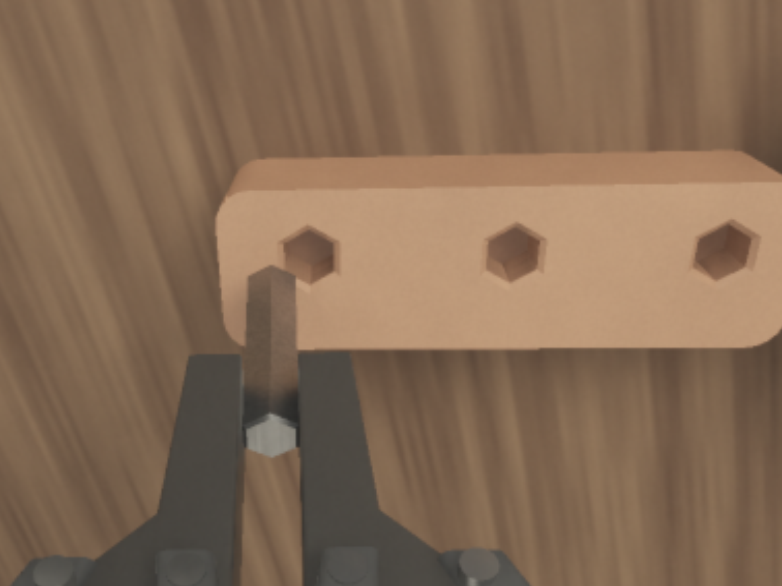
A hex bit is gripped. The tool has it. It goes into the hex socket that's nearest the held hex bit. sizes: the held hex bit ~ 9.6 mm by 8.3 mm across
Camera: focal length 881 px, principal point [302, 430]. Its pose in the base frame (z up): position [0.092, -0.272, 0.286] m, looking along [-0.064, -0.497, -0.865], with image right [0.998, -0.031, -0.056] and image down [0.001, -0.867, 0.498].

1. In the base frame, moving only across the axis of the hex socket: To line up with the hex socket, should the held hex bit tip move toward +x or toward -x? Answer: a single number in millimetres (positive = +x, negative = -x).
6.4
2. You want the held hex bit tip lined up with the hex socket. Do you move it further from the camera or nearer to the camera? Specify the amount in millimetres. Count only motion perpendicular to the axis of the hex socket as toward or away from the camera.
nearer, 4.5 mm
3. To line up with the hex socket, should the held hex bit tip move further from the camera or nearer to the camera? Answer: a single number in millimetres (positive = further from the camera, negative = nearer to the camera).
-4.5
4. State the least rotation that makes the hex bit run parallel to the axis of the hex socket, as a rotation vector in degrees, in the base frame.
[-17, -4, 0]
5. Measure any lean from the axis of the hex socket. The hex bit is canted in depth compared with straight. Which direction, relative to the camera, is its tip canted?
Toward the camera
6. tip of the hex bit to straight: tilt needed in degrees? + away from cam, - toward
+16°
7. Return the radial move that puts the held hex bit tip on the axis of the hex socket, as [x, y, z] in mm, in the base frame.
[6.4, 3.2, 0.0]
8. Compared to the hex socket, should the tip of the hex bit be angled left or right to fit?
Right.
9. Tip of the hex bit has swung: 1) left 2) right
1
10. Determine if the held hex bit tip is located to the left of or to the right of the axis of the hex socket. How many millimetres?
left, 5.5 mm
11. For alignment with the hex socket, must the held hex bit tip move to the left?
no
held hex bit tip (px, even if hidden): [272, 284]
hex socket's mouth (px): [308, 259]
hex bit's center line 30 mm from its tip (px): [271, 406]
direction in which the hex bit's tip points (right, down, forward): [-0.02, -0.73, 0.68]
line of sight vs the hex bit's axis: 38 degrees
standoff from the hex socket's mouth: 3.9 mm
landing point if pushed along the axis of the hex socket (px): [273, 277]
